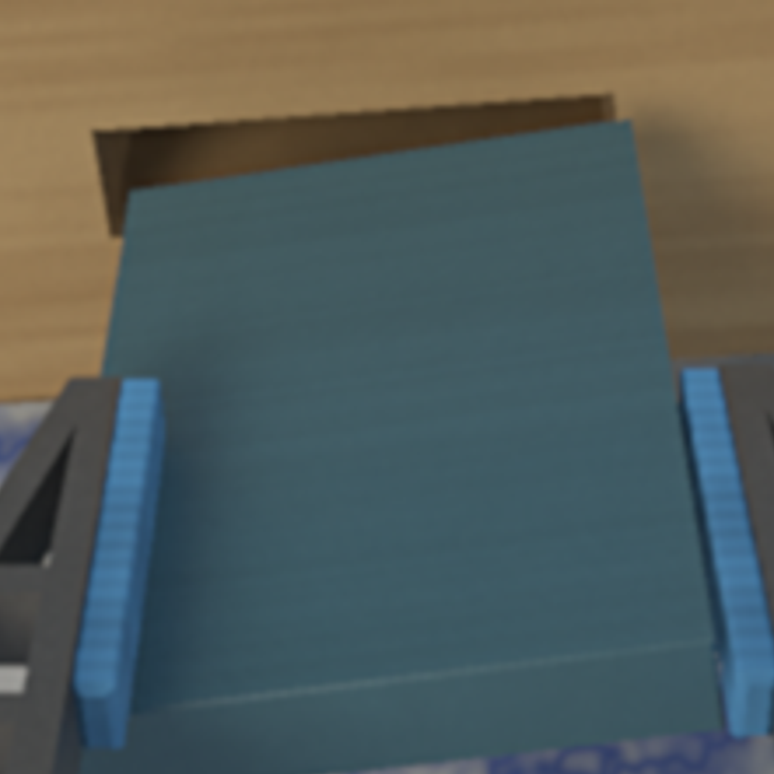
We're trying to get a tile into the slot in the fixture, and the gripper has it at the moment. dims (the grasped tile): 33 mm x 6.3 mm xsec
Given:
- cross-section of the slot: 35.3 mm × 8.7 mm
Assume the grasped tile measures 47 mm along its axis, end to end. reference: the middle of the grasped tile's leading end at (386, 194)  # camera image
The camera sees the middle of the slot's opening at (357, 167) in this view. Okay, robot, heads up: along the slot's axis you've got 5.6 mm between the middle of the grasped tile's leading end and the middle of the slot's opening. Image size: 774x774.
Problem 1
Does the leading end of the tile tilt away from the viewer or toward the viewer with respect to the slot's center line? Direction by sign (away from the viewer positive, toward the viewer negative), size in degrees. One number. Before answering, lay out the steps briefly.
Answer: Leading end at (386, 194)
30 mm back along its center line: (385, 495)
If it were straight, that would be at (386, 474)
The difference has a component of 20.9 px away from the viewer
At about 14.37 px/mm, that's 20.9 / 14.37 = 1.5 mm
Its tail end leans asin(1.5 / 30) = 3° that way, so its leading end points toward the viewer
So: -3

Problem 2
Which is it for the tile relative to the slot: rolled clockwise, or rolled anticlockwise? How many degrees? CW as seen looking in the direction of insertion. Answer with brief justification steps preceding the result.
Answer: Across its leading end, its midline runs from (142, 229) to (636, 158)
Matched to the slot, that would run from (137, 210) to (637, 177)
So it's rolled about 5° anticlockwise
So: 5° anticlockwise

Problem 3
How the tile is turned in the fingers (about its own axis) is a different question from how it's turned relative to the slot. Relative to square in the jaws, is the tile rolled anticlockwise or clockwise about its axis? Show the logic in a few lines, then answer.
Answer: Across its leading end, its midline runs from (142, 229) to (636, 158)
Square in the fingers, that would run from (136, 198) to (637, 189)
So it's rolled about 9° anticlockwise
So: Anticlockwise

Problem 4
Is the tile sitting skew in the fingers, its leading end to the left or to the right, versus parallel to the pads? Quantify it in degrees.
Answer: 0°

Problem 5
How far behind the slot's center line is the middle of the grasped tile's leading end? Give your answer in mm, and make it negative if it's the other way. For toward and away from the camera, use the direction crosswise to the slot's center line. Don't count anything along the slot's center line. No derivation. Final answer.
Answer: -1.3

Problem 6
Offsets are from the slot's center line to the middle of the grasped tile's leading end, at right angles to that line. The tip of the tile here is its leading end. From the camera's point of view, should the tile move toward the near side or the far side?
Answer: Toward the far side.
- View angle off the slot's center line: 30°
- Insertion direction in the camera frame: [-0.01, -0.55, 0.84]
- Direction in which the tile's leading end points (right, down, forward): [0.00, -0.59, 0.81]
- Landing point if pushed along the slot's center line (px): (386, 151)
